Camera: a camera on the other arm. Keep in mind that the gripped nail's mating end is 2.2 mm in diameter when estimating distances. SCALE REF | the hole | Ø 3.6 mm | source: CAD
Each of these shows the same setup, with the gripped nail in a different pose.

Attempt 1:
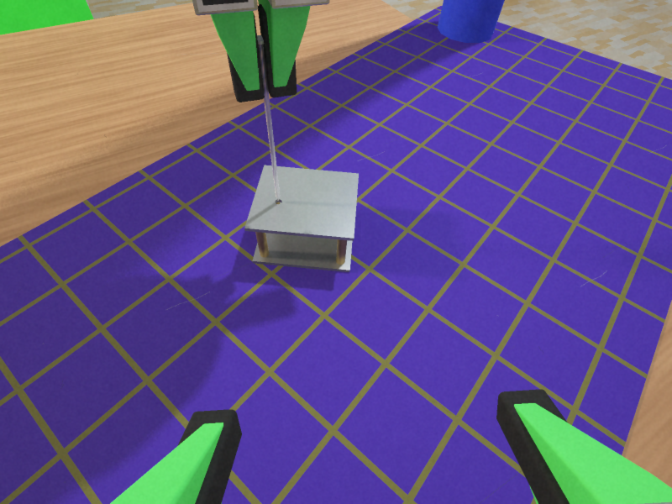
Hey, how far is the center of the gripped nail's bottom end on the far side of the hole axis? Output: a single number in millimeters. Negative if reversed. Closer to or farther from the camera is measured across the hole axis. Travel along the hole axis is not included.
0
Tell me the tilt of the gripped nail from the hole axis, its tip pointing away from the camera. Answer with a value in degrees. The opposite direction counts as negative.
0
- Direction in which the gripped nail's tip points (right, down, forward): [-0.04, 0.60, 0.80]
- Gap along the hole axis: 1 mm

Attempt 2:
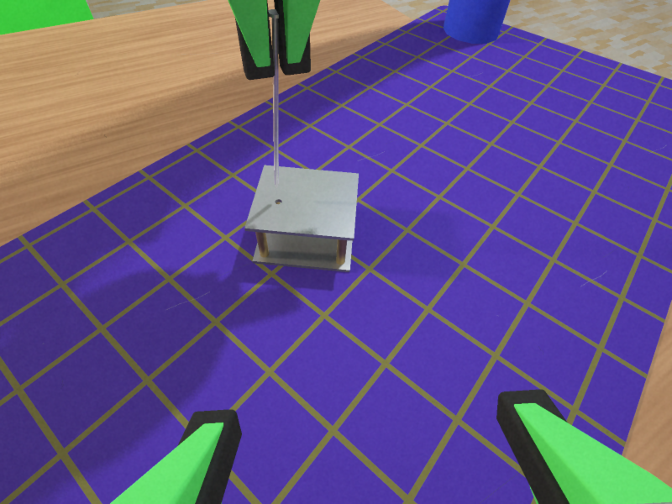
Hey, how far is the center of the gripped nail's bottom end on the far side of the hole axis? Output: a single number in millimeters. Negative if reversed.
1
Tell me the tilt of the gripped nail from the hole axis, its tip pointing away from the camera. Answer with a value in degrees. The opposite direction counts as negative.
-1
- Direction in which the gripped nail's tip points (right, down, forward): [-0.12, 0.62, 0.78]
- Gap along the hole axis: 8 mm

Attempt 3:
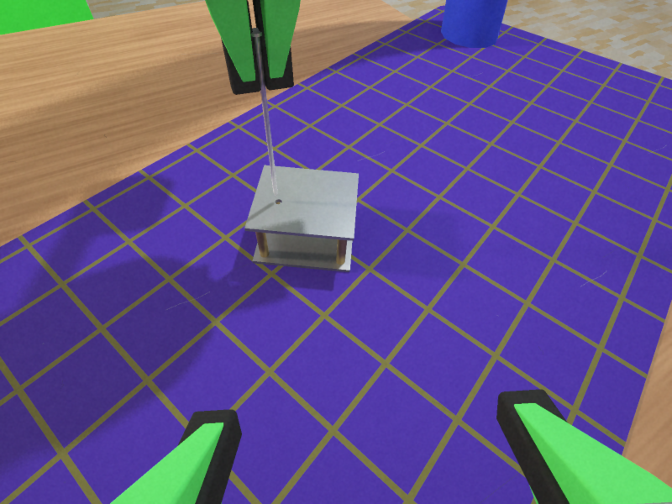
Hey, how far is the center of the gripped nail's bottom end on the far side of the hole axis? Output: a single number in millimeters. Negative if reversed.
1
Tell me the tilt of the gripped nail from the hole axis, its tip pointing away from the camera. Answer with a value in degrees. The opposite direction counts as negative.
0
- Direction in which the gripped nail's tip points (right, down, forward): [-0.04, 0.60, 0.80]
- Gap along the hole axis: 3 mm

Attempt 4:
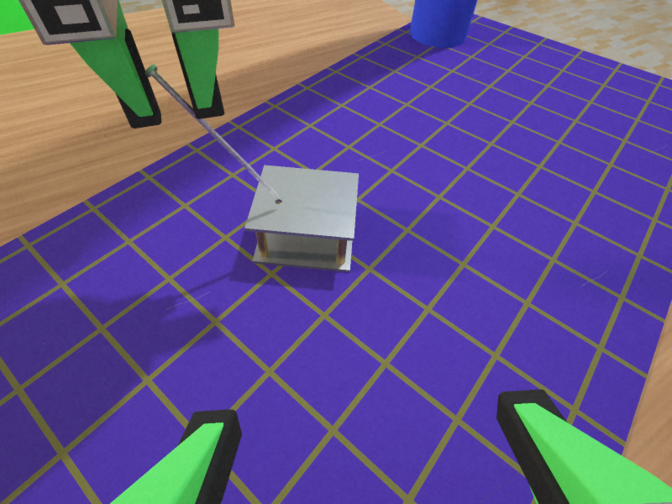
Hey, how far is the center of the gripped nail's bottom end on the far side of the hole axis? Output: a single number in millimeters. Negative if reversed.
-4
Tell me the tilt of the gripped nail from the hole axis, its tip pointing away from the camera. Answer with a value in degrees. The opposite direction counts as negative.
3
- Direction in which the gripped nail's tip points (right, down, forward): [0.43, 0.43, 0.79]
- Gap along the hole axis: 5 mm

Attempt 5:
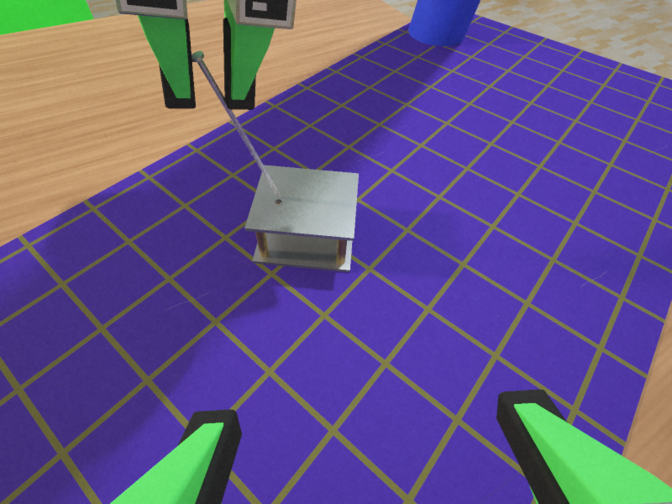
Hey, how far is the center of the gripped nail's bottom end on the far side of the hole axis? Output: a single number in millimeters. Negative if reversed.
3
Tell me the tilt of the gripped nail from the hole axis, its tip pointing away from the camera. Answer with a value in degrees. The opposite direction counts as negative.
3
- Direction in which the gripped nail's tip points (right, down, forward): [0.24, 0.50, 0.83]
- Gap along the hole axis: 0 mm

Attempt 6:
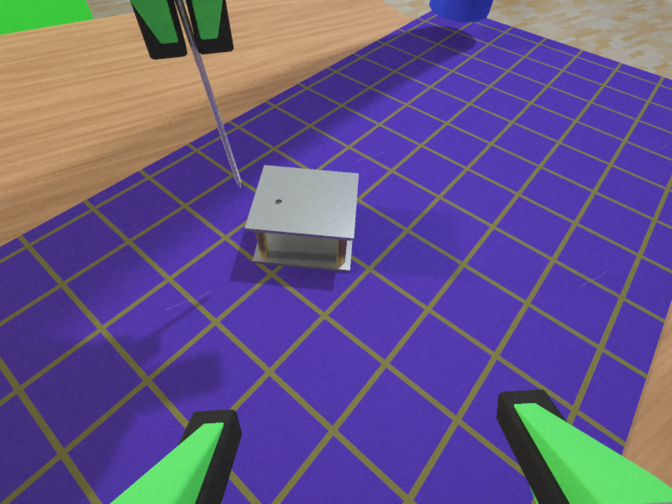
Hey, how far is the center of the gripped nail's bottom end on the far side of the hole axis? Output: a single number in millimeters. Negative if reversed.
-14
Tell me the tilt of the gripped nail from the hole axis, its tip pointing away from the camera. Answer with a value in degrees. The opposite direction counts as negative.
1
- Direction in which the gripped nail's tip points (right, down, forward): [0.03, 0.58, 0.81]
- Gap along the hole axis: 25 mm

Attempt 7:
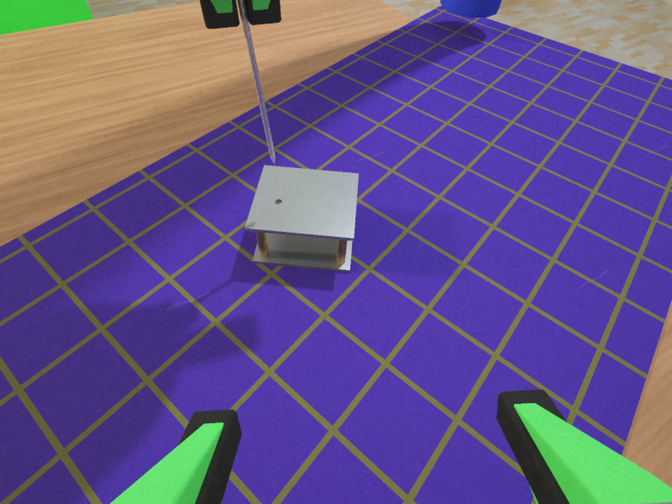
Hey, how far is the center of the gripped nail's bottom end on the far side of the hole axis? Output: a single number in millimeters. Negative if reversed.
-3
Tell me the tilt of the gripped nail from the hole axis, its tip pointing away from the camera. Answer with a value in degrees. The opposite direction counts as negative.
-1
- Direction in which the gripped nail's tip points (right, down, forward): [0.03, 0.61, 0.79]
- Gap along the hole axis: 28 mm

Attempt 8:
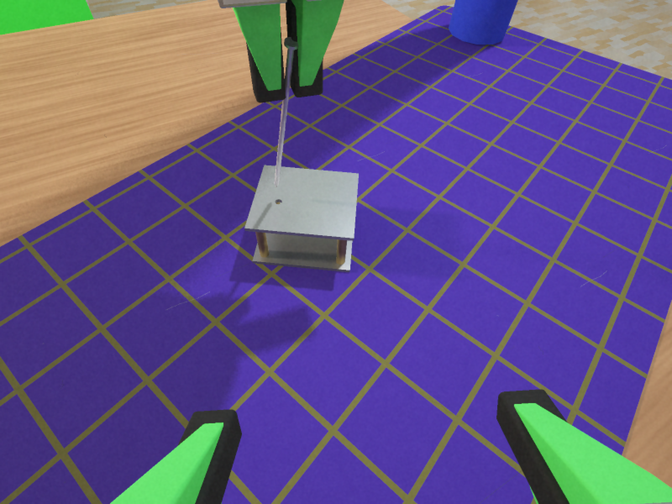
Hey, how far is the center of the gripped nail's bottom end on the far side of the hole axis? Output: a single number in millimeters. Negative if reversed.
3
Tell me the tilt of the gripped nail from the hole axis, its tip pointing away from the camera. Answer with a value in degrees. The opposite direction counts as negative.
12
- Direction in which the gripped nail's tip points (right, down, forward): [-0.20, 0.44, 0.88]
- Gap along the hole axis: 8 mm
